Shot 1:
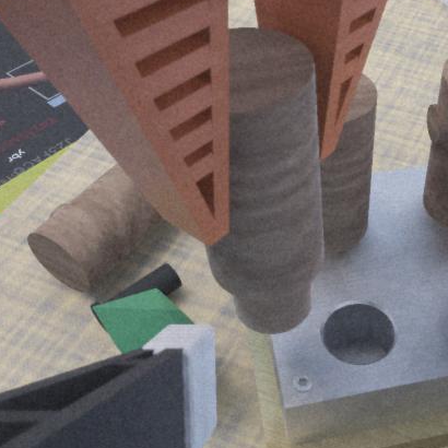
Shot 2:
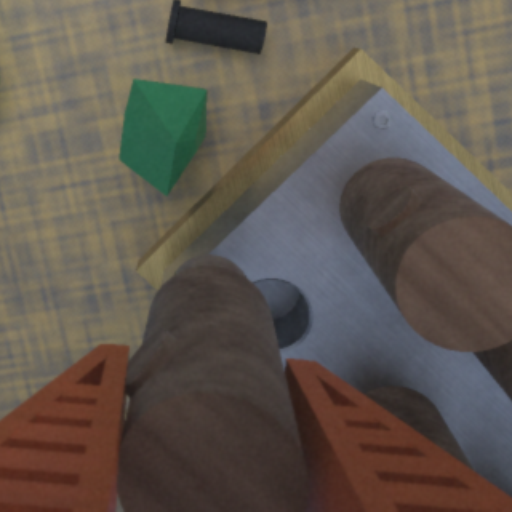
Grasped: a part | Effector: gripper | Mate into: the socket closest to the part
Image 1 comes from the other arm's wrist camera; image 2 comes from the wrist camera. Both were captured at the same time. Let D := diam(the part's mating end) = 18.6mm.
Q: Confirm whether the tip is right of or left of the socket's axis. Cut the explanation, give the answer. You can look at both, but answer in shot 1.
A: Left
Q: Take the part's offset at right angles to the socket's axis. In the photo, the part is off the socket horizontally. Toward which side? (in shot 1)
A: The left side
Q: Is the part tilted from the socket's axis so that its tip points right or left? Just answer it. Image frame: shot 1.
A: Right
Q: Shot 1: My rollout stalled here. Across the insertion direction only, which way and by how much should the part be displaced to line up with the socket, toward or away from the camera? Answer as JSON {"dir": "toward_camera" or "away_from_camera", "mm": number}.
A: {"dir": "away_from_camera", "mm": 5.0}
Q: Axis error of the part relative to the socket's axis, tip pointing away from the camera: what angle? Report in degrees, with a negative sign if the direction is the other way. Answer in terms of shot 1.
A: 0
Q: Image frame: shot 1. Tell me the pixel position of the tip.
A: [274, 303]
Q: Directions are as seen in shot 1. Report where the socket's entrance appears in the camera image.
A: [359, 331]
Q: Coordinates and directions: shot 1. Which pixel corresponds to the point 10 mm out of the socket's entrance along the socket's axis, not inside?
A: [360, 309]
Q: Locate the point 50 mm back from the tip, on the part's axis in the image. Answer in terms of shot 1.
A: [250, 142]
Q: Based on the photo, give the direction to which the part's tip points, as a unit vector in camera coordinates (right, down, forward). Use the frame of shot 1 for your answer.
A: [-0.01, 0.67, 0.74]
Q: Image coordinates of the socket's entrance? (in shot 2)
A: [271, 316]
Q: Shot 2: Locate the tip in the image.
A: [209, 292]
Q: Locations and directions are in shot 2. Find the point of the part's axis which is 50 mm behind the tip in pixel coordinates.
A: [210, 413]
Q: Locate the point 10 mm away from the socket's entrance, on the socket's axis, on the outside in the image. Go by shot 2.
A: [276, 334]
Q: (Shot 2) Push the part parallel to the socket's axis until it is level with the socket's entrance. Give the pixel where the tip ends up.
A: [208, 260]
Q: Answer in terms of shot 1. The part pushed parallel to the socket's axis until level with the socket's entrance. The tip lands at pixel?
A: [278, 348]
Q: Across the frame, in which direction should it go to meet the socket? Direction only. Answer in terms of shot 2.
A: right
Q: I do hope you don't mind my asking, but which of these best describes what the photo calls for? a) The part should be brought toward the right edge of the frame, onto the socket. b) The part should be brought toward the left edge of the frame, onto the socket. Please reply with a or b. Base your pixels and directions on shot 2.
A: a
